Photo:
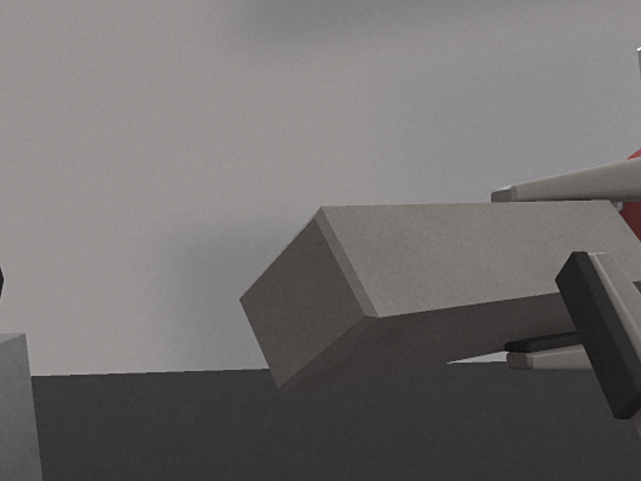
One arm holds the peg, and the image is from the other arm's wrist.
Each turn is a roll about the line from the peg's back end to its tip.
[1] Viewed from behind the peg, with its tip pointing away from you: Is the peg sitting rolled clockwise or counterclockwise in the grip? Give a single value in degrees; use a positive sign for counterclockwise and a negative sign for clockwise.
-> -29.2
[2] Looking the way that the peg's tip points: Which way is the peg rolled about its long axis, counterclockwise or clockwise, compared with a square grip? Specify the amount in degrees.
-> 29.2° clockwise
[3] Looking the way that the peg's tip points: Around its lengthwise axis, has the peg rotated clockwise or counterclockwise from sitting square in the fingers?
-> Clockwise
